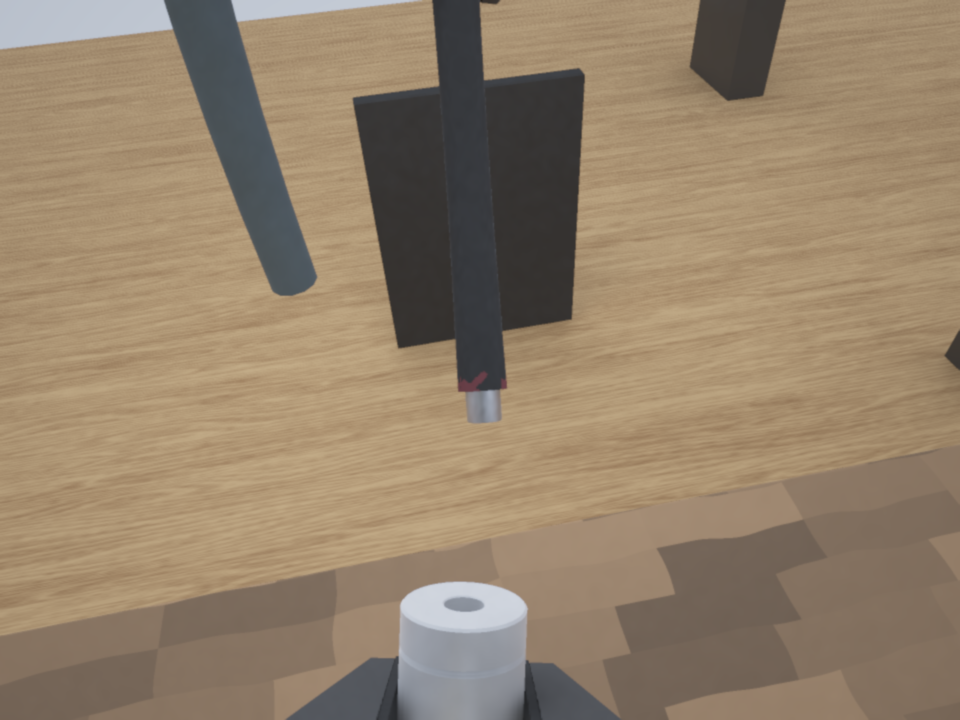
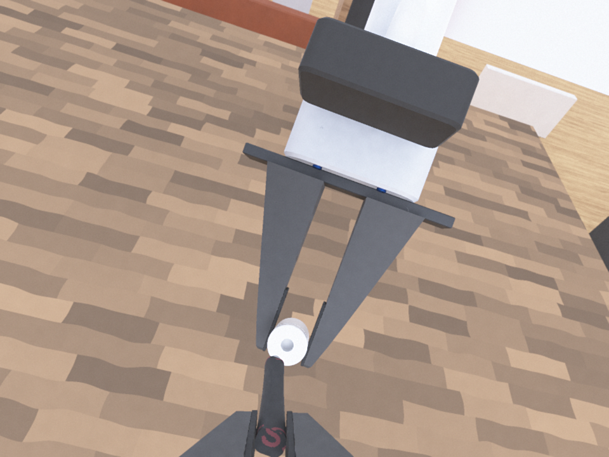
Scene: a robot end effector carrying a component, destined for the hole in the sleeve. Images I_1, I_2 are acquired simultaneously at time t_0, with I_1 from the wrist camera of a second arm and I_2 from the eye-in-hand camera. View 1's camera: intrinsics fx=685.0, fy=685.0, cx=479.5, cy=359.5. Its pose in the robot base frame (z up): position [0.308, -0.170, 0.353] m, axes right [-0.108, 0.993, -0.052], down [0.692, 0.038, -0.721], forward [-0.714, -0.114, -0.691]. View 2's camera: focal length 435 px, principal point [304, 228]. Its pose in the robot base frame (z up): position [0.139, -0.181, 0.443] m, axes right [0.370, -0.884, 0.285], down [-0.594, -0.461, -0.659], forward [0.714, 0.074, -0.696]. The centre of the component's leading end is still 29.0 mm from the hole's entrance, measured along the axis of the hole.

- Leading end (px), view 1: [484, 421]
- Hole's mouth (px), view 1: [464, 603]
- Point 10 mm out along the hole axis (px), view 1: [466, 541]
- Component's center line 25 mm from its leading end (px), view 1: [474, 267]
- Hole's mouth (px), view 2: [287, 345]
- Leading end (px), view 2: [274, 361]
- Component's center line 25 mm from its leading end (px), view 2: [273, 379]
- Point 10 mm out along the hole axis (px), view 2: [285, 349]
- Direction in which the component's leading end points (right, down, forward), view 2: [-0.05, 0.04, 1.00]
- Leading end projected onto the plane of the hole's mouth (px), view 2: [280, 348]
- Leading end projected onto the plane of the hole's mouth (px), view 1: [478, 597]
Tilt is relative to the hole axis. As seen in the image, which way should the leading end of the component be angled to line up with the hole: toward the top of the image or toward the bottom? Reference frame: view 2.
bottom
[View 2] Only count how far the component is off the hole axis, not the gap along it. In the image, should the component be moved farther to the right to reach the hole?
Yes
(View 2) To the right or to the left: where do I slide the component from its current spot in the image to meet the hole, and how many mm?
To the right, 3.1 mm
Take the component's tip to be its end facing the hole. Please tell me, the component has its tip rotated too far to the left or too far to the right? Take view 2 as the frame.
Too far to the left.
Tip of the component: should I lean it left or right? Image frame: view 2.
Right.
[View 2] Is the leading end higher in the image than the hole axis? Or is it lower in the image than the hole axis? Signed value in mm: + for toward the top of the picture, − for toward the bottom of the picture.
-1.8
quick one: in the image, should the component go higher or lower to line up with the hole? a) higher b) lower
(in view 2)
a
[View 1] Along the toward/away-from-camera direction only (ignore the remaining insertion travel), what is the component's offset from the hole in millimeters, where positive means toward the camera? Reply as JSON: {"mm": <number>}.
{"mm": -2.8}
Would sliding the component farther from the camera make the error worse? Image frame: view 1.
Yes
